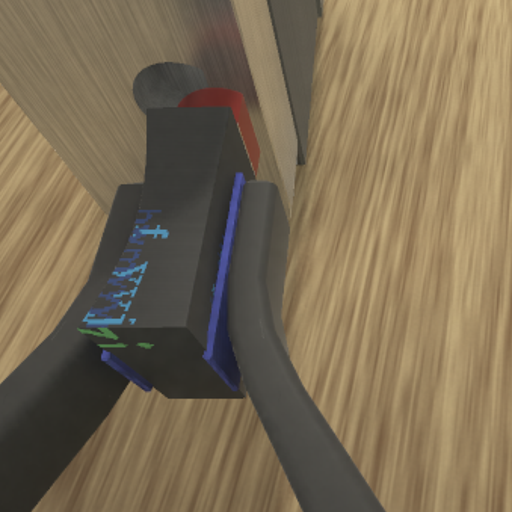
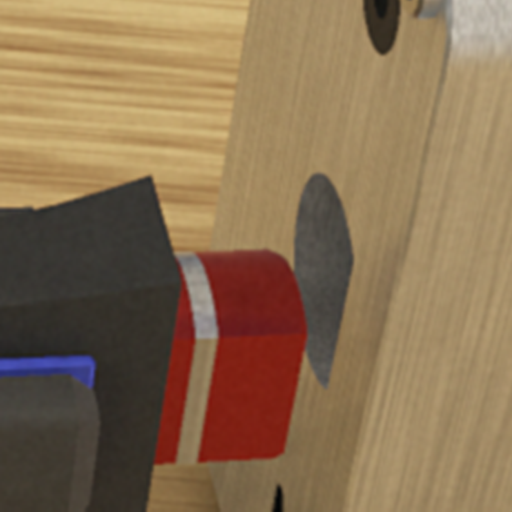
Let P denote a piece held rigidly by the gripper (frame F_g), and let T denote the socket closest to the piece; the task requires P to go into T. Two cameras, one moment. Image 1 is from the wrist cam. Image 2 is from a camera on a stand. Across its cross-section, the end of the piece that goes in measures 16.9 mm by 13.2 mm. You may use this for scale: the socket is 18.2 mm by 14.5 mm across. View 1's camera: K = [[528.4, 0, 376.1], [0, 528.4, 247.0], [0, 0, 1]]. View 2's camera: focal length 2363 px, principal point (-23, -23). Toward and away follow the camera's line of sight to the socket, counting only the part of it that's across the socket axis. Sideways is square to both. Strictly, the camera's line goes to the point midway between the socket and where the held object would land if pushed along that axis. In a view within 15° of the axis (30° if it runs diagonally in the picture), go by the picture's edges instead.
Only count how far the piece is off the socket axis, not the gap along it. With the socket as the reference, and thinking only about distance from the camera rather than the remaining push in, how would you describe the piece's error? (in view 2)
Closer to the camera than the target
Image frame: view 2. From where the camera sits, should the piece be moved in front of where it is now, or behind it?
behind
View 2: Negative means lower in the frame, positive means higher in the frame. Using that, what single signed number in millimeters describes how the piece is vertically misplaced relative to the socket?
-5.7 mm
